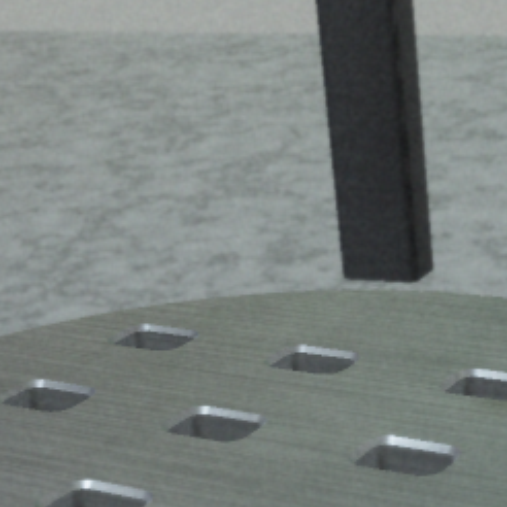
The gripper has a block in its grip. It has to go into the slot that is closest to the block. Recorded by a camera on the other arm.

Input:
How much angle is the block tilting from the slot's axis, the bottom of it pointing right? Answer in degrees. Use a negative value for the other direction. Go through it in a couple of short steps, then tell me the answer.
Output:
Bottom at (388, 274)
30 mm back along its center line: (373, 101)
If it were straight, that would be at (377, 101)
The difference has a component of 3.7 px left
At about 6.03 px/mm, that's 3.7 / 6.03 = 0.6 mm
Its back end leans asin(0.6 / 30) = 1° that way, so its bottom points right
Answer: 1

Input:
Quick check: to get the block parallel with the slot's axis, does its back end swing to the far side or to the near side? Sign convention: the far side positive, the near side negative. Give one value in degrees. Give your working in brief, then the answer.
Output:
If it were straight, the block would be seen about 72° from end-on
It's seen about 73° from end-on
Its back end leans 73 - 72 = 1° to the far side, so its bottom points to the near side
Answer: -1

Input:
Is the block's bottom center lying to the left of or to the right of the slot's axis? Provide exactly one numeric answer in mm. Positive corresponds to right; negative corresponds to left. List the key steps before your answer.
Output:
Bottom at (388, 274), slot at (404, 455)
Gap along the axis ≈ 35.0 mm
Pushed straight in, it lands at (400, 457)
Its miss has a component of 3.6 px left
Scale that way ≈ 5.5 px/mm
Offset = 3.6 / 5.5 = 0.7 mm
Answer: -0.7

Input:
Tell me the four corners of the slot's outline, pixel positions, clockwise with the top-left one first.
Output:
(348, 460), (379, 436), (460, 449), (431, 475)

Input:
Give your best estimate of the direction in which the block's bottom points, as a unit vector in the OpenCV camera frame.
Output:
[0.07, 0.93, 0.37]
